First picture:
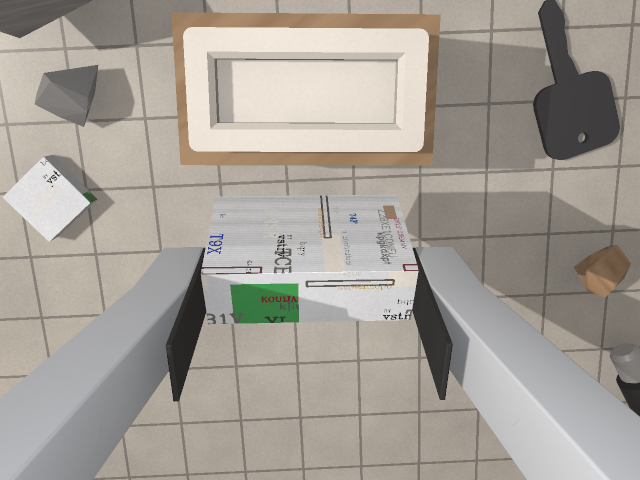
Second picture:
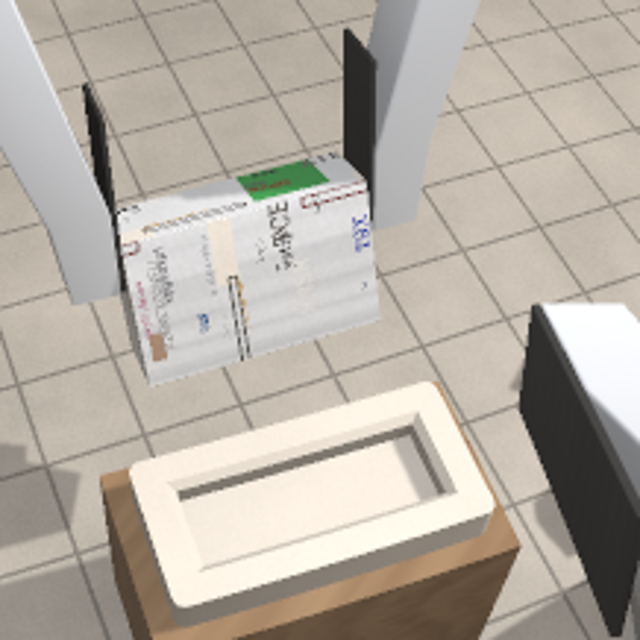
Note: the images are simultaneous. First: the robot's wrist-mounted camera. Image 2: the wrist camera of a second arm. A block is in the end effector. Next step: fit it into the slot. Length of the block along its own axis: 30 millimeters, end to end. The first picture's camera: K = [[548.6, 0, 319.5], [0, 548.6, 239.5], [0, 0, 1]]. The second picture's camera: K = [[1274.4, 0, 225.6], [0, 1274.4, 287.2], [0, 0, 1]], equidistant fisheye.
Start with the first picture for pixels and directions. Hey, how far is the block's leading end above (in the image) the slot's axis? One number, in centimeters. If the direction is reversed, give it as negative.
-3.31
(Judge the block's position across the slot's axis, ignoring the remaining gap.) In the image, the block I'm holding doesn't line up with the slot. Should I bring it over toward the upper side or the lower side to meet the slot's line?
upper
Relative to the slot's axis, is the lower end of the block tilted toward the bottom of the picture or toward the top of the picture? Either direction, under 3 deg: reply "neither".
Up
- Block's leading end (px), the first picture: x=306, y=219
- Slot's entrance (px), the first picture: x=306, y=91
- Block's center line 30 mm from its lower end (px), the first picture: x=310, y=296
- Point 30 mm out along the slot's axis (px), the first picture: x=306, y=89
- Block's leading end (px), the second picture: x=255, y=334
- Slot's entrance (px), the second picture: x=312, y=488
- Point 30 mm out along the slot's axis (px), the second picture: x=324, y=400
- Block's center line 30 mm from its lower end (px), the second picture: x=233, y=198
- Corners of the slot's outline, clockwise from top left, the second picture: x=176, y=487, x=413, y=419, x=447, y=488, x=203, y=562
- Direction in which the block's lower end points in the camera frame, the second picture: [0.14, 0.86, 0.49]
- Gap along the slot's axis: 0.60 cm
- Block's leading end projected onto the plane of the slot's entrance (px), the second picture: x=254, y=352
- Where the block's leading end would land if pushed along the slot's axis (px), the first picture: x=306, y=214
